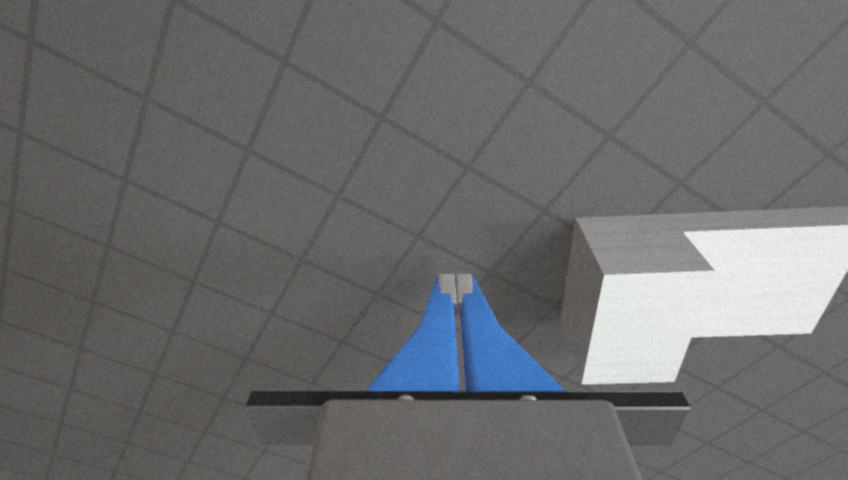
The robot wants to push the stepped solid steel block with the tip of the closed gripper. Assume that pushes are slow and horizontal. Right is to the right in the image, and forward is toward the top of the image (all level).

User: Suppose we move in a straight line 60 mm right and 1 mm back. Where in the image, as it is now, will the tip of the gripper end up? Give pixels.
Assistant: [600, 284]

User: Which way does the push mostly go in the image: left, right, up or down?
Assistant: right

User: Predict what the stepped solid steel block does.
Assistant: It slides along with almost no turn.

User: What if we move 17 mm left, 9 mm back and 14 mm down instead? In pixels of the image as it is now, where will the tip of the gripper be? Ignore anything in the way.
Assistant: [414, 275]

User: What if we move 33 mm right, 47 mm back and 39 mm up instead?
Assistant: [538, 436]
